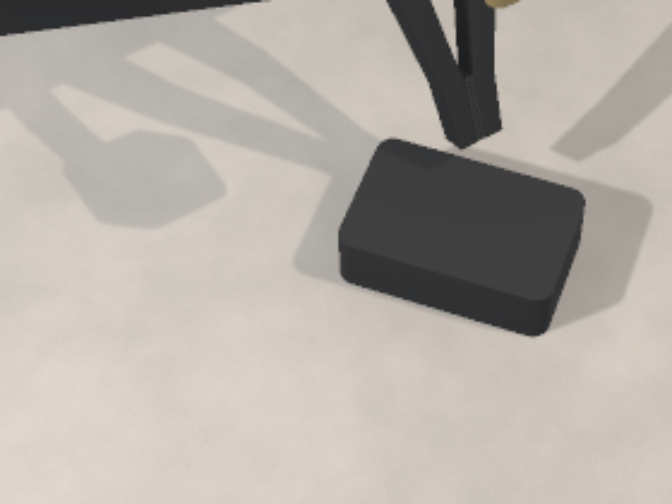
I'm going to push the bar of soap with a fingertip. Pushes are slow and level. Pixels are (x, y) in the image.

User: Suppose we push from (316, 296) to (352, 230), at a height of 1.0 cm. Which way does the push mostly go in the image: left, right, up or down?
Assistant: up

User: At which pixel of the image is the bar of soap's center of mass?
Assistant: (461, 235)

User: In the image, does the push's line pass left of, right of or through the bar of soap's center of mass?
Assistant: Left of it

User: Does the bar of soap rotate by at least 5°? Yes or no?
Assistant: Yes
